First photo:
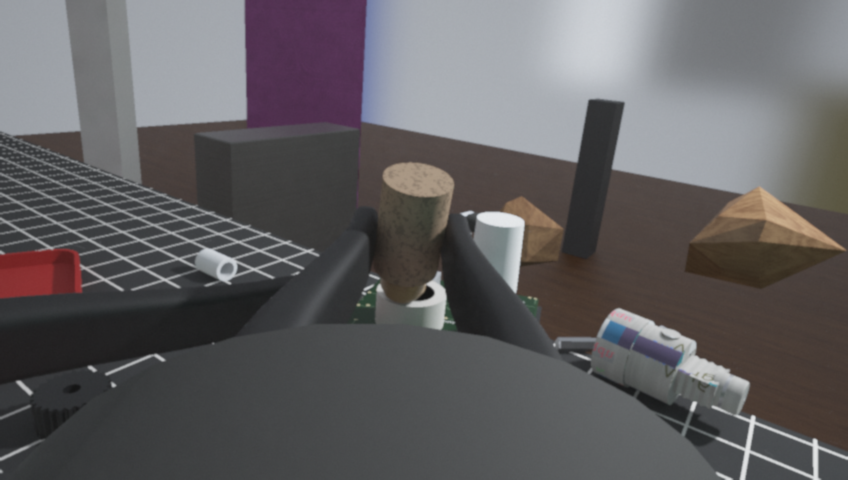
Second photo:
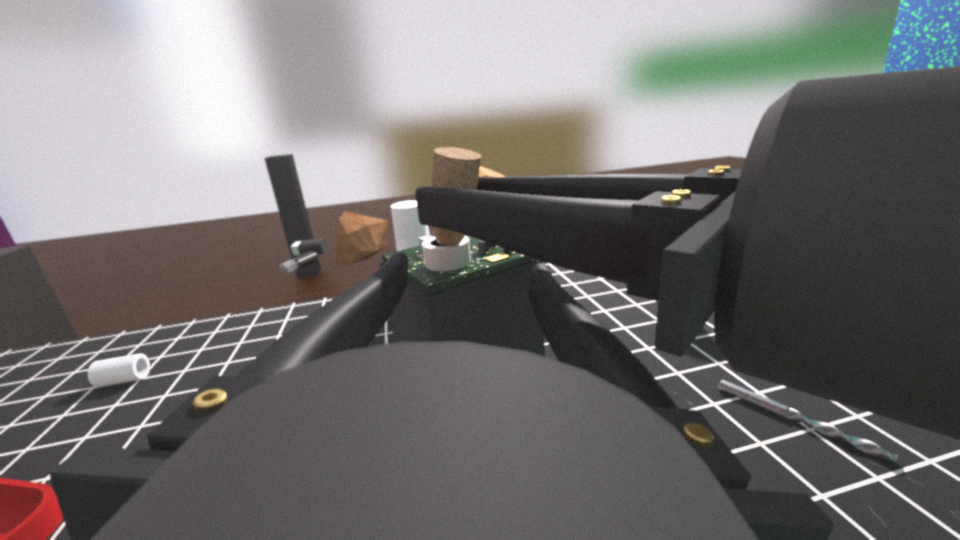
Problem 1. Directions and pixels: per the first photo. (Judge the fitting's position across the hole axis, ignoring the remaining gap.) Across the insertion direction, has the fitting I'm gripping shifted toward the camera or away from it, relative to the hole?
It has shifted toward the camera.
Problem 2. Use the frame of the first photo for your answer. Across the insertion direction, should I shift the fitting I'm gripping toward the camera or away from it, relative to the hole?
I should shift it away from the camera.
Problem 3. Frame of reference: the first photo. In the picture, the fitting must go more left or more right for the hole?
More right
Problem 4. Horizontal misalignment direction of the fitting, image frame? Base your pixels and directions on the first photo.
left
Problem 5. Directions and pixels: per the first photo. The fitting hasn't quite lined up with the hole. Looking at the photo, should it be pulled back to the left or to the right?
It should be pulled back to the right.
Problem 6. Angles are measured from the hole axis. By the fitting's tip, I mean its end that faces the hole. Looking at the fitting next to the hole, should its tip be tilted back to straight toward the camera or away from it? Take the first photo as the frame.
Its tip should be tilted back toward the camera.
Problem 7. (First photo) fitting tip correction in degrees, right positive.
3
